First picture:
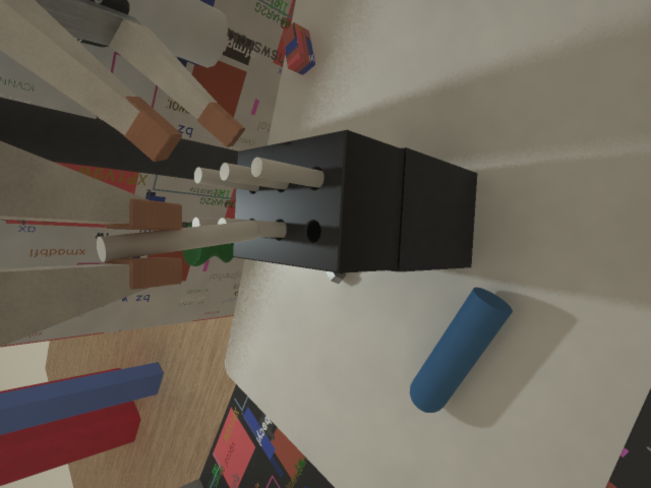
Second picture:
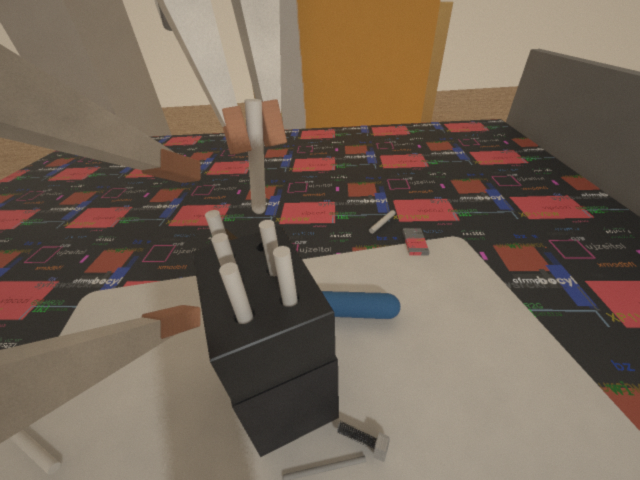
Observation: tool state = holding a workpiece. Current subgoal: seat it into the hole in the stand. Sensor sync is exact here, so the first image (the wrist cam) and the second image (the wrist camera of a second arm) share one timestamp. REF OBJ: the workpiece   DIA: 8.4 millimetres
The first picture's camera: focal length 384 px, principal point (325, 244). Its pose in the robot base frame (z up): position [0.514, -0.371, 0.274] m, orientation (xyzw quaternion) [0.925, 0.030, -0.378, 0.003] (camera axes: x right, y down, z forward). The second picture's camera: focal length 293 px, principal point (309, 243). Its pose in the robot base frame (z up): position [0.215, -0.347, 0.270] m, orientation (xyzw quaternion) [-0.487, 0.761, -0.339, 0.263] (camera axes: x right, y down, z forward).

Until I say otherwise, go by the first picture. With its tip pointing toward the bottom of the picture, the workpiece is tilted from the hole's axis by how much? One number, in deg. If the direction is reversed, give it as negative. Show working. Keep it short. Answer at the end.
Tip at (257, 229)
50 mm back along its center line: (143, 243)
If it were straight, that would be at (141, 223)
The difference has a component of 20.2 px toward the bottom of the picture
At about 2.81 px/mm, that's 20.2 / 2.81 = 7.2 mm
Its rear end leans asin(7.2 / 50) = 8° that way, so its tip points toward the top of the picture
So: -8

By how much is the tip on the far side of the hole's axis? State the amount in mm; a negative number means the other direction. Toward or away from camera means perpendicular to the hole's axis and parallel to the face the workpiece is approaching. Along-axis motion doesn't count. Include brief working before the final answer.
The first picture: tip at (257, 229), hole at (312, 231)
The second picture: tip at (259, 213), hole at (264, 245)
Let g be the gap along the axis, d the offset away from the first picture's camera, and s the offset downward in the first picture
s ≈ 0.6 mm
In the first picture it looks 24.9 mm out along the axis: 0.72 g + 0.69 d = 24.9
In the second picture it looks 20.6 mm out along the axis: 0.79 g - 0.61 d + 0.09 s = 20.6
Solving: g = 29.8 mm, d = 5.0 mm
So: 5.0

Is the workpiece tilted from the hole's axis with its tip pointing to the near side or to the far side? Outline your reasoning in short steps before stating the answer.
If it were straight, the workpiece would be seen about 55° from end-on
It's seen about 53° from end-on
Its rear end leans 55 - 53 = 2° to the near side, so its tip points to the far side
So: Far side
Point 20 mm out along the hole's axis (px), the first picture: (281, 229)
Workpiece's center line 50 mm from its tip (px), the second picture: (254, 129)
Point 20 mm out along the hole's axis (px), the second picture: (259, 222)
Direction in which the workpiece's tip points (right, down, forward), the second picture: [-0.05, 0.82, 0.57]
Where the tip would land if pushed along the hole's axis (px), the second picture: (266, 249)
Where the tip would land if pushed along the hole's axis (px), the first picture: (306, 232)
